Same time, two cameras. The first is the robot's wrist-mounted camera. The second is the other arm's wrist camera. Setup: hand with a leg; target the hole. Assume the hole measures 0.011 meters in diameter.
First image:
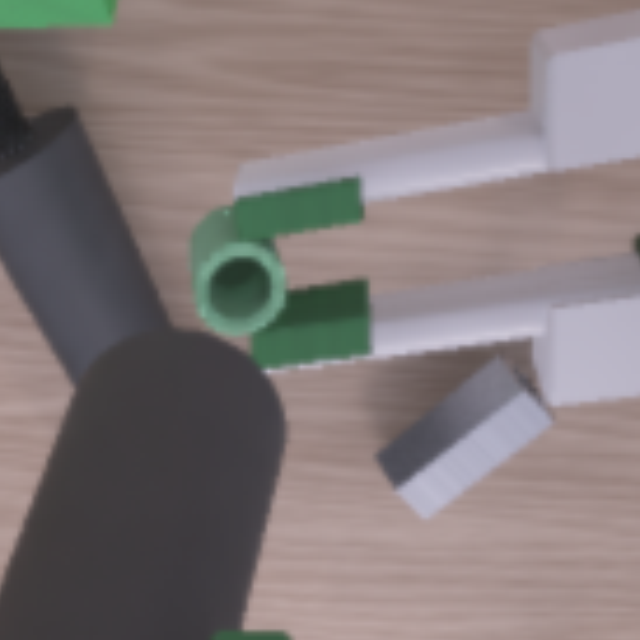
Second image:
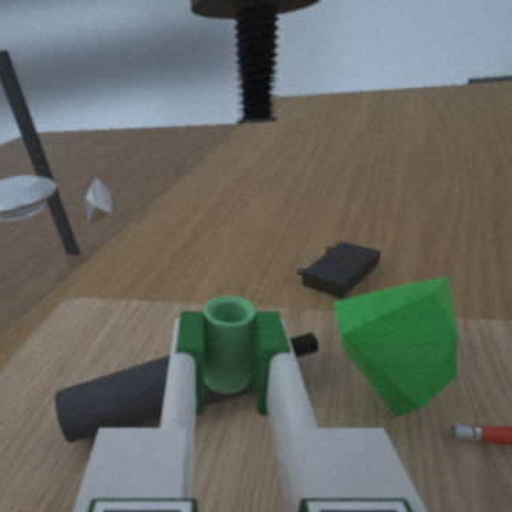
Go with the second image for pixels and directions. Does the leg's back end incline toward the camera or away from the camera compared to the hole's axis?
Away
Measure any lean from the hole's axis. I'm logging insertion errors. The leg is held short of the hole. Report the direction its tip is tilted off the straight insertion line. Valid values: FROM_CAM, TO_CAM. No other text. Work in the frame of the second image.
TO_CAM
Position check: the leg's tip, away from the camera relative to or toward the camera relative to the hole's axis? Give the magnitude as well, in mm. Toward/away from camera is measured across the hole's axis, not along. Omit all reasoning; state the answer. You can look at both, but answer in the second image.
Away, 8.9 mm
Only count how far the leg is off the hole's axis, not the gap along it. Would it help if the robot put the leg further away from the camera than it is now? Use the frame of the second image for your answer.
No
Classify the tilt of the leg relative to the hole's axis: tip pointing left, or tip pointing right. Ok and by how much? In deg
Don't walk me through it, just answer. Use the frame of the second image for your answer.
Right, 5°
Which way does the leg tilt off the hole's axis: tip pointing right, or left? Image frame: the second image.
Right
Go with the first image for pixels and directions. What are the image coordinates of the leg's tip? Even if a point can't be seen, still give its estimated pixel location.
(197,362)
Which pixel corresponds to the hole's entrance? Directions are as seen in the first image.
(240,290)
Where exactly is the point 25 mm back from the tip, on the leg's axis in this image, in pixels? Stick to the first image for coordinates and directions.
(171,443)
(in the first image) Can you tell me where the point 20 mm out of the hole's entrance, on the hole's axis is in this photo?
(248,325)
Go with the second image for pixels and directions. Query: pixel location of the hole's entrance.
(229,309)
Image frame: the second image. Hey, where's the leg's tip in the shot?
(257,122)
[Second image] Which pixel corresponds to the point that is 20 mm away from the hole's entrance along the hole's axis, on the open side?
(232,248)
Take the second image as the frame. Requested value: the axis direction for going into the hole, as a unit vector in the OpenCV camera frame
[0.00, 0.78, 0.62]
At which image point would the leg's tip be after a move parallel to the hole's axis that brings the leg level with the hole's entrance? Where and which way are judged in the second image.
(245,293)
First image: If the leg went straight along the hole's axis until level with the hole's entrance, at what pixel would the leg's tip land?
(186,269)
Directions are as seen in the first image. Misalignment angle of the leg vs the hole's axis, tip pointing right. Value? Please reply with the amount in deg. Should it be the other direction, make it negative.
+10
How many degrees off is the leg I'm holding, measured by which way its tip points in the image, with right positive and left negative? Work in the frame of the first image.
10°
